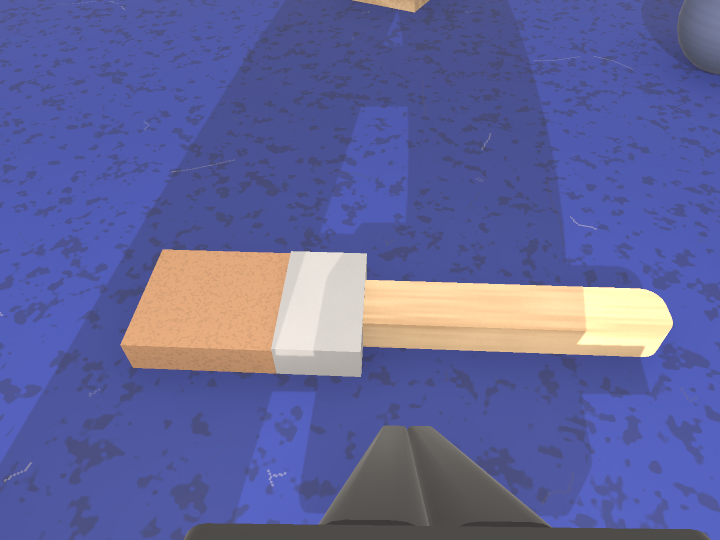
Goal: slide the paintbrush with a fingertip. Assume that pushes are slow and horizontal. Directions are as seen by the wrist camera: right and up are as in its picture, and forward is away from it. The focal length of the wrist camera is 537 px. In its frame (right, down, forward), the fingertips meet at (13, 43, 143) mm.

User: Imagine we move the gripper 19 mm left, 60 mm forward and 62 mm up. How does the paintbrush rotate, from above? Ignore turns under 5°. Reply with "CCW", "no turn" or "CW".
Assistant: CCW

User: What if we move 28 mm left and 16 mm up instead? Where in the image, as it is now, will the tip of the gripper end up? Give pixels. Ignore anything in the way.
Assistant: (300, 371)
